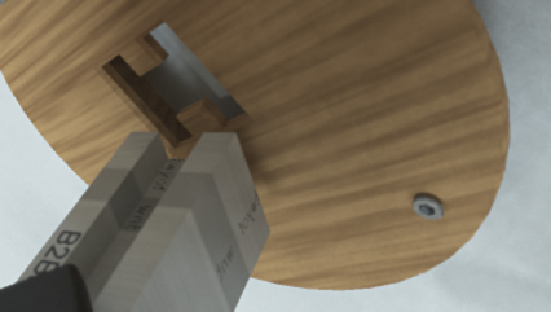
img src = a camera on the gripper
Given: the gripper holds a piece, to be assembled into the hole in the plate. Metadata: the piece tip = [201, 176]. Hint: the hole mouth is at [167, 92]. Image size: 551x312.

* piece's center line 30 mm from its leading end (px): [130, 292]
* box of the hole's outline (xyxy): [104, 29, 238, 147]
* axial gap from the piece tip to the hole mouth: 7.1 mm
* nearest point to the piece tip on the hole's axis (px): [149, 114]
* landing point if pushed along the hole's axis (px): [217, 152]

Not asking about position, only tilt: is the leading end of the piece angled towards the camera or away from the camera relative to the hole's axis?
away

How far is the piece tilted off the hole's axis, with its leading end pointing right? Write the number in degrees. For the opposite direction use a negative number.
-2

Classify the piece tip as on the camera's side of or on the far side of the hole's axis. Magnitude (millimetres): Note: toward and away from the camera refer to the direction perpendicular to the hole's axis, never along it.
far side, 5.6 mm

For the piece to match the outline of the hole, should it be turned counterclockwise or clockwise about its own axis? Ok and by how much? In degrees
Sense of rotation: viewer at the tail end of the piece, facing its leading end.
counterclockwise, 26°

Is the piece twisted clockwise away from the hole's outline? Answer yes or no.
Yes
